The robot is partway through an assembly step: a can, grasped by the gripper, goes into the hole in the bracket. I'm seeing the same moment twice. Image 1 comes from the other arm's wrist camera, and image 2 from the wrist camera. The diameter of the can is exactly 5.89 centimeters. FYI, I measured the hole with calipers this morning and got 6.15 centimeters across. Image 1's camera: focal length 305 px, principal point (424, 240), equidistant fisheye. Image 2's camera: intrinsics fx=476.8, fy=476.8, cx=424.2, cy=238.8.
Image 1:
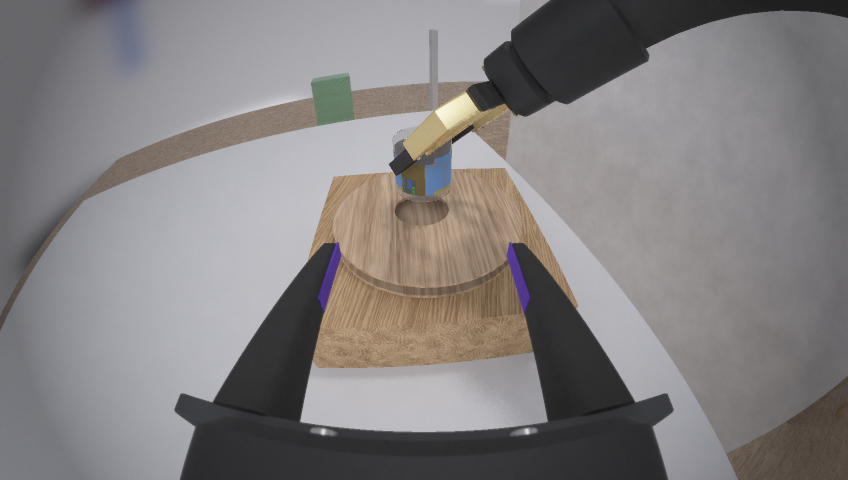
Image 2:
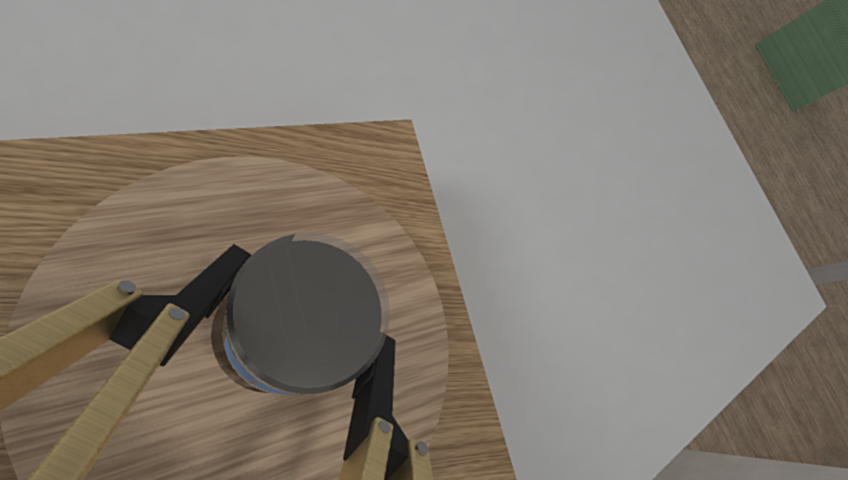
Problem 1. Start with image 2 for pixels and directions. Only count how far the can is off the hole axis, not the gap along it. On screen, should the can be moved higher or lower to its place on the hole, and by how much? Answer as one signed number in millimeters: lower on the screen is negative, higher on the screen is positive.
+2.0 mm
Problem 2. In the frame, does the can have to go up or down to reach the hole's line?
It has to go up in the frame.
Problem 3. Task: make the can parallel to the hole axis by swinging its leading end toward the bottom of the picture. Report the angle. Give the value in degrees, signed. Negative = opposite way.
0
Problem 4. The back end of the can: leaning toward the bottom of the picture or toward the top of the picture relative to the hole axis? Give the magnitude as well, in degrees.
0°
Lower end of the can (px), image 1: (423, 187)
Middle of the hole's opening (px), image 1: (421, 208)
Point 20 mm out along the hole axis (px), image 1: (421, 193)
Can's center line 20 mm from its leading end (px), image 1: (423, 171)
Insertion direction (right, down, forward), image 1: [0.02, 0.75, 0.66]
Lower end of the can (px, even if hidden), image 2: (289, 329)
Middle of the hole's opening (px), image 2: (275, 331)
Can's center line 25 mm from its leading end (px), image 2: (298, 322)
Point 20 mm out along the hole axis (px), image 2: (281, 326)
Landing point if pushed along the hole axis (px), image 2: (282, 335)
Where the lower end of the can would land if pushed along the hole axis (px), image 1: (424, 207)
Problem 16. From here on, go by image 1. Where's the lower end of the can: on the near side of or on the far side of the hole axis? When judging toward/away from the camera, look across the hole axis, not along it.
Far side
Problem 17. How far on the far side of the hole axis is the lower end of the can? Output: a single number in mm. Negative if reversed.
2.8
